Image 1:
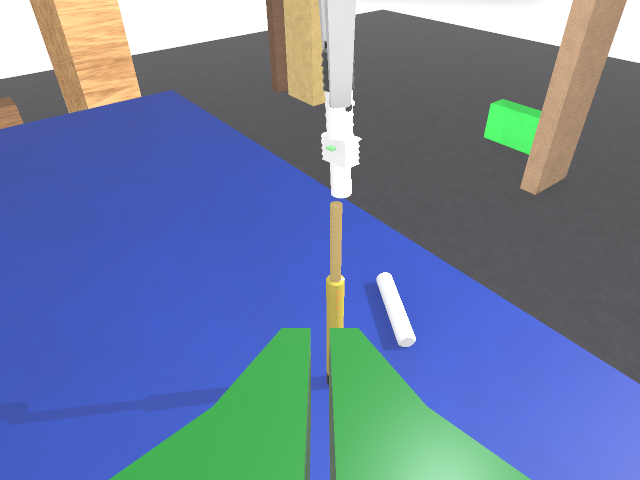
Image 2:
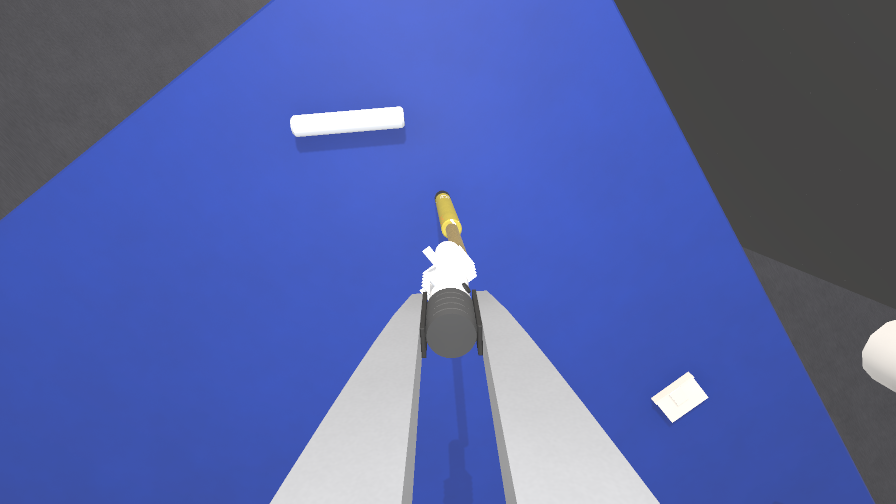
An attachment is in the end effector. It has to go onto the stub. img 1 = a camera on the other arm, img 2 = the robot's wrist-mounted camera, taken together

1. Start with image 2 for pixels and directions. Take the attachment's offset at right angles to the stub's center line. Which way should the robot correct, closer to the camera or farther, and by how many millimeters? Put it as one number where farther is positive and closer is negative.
+4 mm
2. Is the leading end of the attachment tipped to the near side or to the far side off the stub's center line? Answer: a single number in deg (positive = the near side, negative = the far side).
1
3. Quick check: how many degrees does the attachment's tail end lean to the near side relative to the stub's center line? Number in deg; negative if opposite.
-1
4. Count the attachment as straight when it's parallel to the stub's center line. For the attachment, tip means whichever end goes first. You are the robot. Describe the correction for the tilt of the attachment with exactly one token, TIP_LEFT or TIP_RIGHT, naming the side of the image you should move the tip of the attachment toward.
TIP_LEFT
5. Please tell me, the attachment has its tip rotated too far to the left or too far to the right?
Too far to the right.
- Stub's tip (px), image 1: (336, 204)
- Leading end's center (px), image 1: (341, 193)
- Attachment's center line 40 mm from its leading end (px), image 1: (339, 118)
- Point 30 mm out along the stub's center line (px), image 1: (336, 150)
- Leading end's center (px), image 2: (447, 253)
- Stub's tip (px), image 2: (460, 257)
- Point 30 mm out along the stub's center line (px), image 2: (467, 282)
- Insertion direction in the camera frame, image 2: [-0.07, -0.29, 0.96]
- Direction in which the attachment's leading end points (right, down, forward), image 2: [-0.02, -0.32, 0.95]
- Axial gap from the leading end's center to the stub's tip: 3 mm
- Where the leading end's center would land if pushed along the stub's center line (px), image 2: (447, 251)
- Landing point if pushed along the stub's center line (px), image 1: (341, 198)
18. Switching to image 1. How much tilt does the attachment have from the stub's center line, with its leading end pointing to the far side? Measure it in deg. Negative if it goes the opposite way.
-3
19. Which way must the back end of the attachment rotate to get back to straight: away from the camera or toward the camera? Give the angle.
Toward the camera, 3°
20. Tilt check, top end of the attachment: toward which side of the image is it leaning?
Left
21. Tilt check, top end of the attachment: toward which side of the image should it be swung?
Right
